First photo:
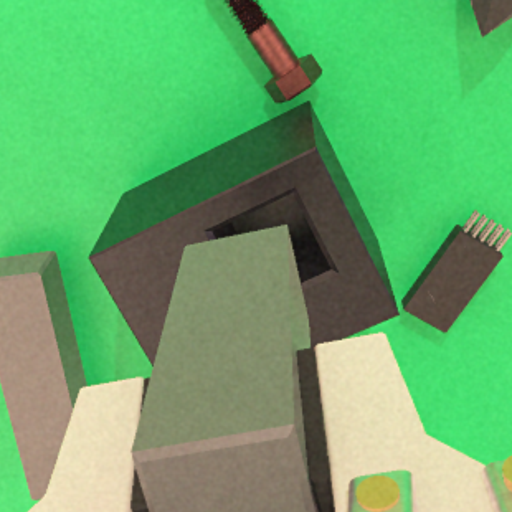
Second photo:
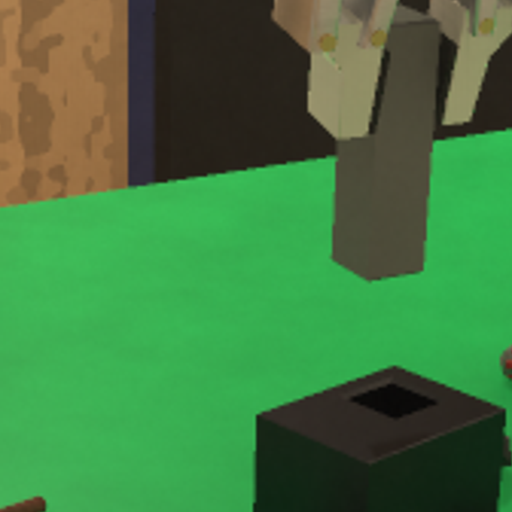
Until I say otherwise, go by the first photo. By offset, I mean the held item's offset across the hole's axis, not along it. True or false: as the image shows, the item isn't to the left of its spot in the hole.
False
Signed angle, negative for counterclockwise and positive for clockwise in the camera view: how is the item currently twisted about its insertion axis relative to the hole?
14°
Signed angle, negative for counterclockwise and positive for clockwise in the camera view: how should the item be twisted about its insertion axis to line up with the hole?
-14°
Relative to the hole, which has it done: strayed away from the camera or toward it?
toward
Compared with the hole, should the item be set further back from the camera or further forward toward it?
Further back
